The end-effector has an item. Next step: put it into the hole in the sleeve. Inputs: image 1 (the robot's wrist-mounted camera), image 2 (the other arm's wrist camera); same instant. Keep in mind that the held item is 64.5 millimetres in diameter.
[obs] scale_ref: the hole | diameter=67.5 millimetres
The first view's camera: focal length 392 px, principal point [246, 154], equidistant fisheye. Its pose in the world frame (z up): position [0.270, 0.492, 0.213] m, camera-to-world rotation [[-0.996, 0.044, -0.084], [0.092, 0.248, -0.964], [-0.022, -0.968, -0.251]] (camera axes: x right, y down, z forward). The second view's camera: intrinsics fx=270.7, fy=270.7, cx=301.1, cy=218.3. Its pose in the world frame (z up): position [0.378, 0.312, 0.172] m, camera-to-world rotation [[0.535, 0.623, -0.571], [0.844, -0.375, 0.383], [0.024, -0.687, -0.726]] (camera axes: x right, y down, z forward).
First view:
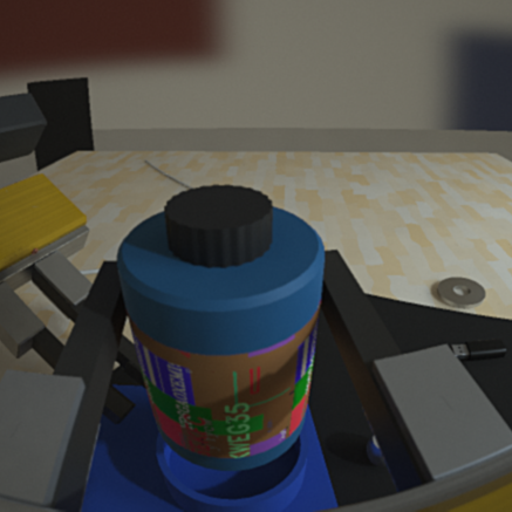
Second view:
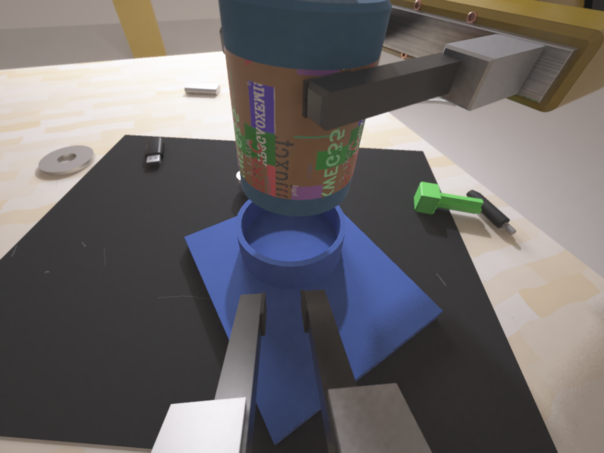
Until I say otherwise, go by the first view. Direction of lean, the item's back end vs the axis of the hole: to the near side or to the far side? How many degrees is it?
Near side, 3 deg

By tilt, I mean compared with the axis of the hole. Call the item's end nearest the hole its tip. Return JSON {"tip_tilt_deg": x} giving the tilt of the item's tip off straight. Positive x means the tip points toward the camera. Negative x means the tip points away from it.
{"tip_tilt_deg": -3}

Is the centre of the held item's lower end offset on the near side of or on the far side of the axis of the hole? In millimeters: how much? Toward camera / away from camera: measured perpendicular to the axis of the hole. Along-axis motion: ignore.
Near side, 3.6 mm

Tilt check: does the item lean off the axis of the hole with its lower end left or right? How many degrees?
0 deg
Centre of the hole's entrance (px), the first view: [231, 442]
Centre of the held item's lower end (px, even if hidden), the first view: [230, 410]
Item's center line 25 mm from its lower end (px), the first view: [227, 375]
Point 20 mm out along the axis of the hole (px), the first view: [229, 420]
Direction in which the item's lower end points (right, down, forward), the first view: [0.01, 0.96, 0.29]
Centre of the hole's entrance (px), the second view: [291, 220]
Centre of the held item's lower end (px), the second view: [295, 181]
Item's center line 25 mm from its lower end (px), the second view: [297, 143]
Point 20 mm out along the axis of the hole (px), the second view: [291, 198]
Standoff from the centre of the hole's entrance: 31.9 mm
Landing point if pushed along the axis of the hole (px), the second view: [295, 217]
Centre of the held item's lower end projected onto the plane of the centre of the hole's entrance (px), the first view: [233, 447]
